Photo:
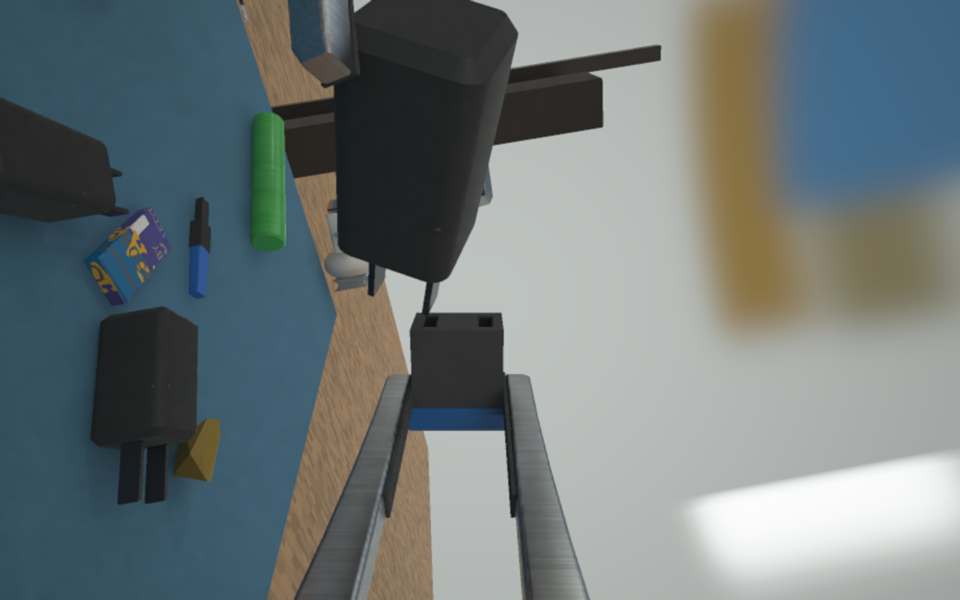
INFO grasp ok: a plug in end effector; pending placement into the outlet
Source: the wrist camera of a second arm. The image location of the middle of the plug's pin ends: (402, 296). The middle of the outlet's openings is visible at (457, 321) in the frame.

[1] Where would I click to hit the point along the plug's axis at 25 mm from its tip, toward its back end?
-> (412, 210)
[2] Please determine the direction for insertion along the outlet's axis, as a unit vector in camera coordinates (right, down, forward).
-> [0.00, 0.96, 0.28]
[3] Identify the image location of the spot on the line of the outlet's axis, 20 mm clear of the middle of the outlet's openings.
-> (456, 234)
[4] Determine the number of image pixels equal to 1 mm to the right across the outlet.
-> 4.3
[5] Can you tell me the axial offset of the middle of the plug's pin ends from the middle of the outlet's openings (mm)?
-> 6.3
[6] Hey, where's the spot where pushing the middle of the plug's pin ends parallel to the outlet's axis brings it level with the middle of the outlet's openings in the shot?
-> (403, 323)
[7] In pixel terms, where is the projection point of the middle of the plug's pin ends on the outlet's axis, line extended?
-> (457, 294)
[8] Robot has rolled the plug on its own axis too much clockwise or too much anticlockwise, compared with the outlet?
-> clockwise
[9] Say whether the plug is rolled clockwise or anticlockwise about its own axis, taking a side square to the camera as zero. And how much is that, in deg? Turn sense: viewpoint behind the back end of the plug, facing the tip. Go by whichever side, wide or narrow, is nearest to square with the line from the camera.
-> 17° clockwise
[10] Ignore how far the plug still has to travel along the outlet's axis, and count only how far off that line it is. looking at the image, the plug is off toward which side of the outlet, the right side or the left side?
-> the left side
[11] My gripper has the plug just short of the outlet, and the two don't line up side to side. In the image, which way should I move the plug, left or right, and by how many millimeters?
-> Right, 12.3 mm
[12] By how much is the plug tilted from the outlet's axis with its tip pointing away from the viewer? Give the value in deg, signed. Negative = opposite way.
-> 33
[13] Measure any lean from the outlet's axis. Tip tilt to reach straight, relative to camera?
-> 33° toward the camera.
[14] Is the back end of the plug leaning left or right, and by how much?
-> Right, 7°
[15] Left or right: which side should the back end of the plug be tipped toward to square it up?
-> Left
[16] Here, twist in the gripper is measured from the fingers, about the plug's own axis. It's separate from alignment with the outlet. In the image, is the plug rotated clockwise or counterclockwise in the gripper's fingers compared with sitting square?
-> counterclockwise
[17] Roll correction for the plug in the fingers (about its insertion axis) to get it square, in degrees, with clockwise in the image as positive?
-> 30°
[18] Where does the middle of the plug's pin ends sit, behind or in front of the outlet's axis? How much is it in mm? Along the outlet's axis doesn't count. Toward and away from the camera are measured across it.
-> 0.5 mm in front
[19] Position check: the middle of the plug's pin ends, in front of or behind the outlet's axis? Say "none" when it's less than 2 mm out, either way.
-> none
